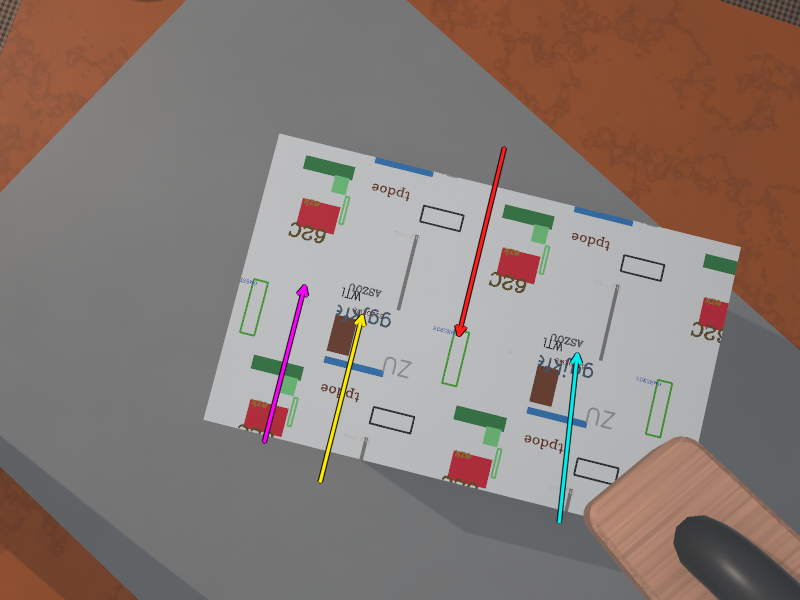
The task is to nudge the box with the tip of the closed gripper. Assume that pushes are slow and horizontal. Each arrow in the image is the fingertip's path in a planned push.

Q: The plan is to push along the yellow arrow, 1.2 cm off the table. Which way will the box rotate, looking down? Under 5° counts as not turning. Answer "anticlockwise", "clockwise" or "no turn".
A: clockwise
